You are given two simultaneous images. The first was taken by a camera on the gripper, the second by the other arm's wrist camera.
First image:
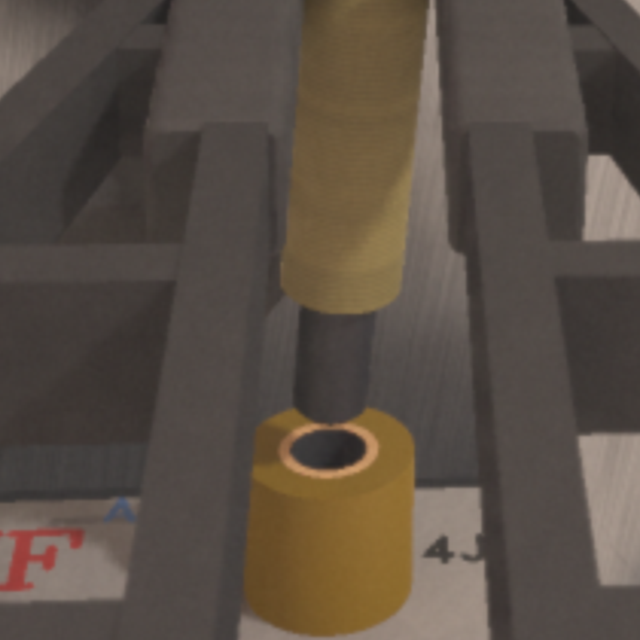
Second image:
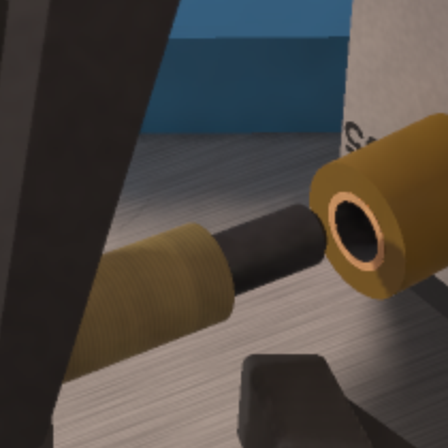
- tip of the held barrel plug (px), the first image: (329,410)
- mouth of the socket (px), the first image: (328,449)
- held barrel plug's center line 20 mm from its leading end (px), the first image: (350,171)
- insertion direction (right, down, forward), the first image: [-0.05, 0.94, 0.34]
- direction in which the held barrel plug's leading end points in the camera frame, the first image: [-0.13, 0.92, 0.37]
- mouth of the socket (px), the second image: (356,231)
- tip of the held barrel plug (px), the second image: (314,231)
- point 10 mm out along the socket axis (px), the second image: (266,276)
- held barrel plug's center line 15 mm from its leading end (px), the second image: (164,287)
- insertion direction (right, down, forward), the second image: [0.81, -0.41, 0.41]
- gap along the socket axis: 5 mm
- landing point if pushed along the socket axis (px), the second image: (358,209)
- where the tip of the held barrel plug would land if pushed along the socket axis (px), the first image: (329,468)
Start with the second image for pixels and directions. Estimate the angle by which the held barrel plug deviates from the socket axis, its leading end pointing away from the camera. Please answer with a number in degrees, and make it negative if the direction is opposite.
-1
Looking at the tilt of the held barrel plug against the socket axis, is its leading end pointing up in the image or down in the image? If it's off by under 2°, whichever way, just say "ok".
down
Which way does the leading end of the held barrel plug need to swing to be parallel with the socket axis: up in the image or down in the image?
up
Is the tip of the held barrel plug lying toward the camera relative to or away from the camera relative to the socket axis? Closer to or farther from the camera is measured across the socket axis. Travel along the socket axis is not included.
toward
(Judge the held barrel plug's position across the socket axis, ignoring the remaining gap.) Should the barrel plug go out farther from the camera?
Yes
